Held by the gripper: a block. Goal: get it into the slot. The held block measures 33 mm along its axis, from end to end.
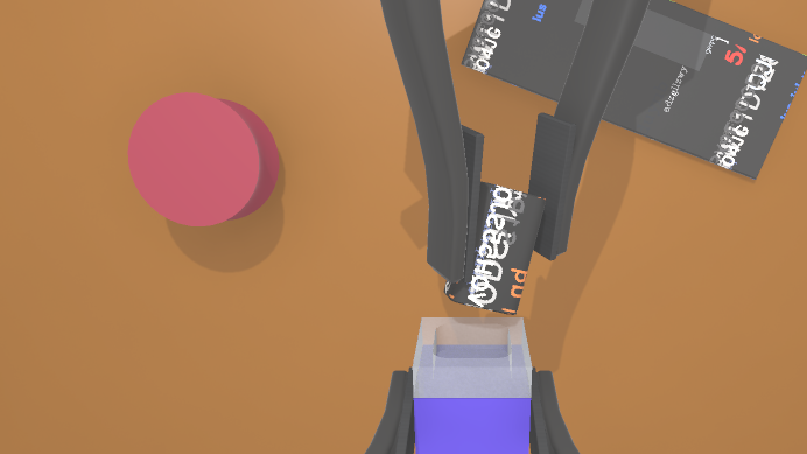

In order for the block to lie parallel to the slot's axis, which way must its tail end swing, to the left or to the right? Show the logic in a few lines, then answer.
Tip at (478, 303)
30 mm back along its center line: (505, 200)
If it were straight, that would be at (479, 200)
The difference has a component of 26.8 px to the right
At about 3.65 px/mm, that's 26.8 / 3.65 = 7.3 mm
Its tail end leans asin(7.3 / 30) = 14° that way, so its tip points to the left
Answer: left
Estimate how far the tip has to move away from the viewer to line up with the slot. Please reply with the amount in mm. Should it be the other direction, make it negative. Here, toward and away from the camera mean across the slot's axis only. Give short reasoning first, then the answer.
Tip at (478, 303), slot at (472, 340)
Gap along the axis ≈ 5.6 mm
Pushed straight in, it lands at (478, 321)
Its miss has a component of 18.3 px away from the viewer
Scale that way ≈ 1.56 px/mm
Offset = 18.3 / 1.56 = 11.7 mm
Answer: -11.7
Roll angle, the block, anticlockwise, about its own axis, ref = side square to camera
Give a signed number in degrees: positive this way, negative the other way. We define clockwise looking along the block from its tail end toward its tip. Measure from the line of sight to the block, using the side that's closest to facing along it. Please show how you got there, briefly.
Across its tip, its midline runs from (446, 296) to (510, 310)
Square to the camera, that would run from (445, 295) to (511, 312)
So it's rolled about 13° anticlockwise
Answer: 13
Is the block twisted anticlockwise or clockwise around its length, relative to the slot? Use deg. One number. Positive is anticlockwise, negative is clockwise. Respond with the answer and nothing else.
9
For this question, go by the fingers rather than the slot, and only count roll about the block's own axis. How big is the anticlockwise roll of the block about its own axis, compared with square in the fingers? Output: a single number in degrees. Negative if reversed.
-25
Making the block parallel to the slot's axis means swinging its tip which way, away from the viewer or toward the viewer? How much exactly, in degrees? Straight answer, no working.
away, 16°
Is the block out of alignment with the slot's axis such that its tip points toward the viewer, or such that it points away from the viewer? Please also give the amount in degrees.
toward, 16°
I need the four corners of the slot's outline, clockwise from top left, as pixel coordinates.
(436, 323), (508, 323), (513, 358), (431, 358)
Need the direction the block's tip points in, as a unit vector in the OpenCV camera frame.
[-0.25, 0.97, 0.07]
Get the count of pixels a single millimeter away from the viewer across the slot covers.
1.7
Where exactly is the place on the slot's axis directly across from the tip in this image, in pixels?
(472, 320)
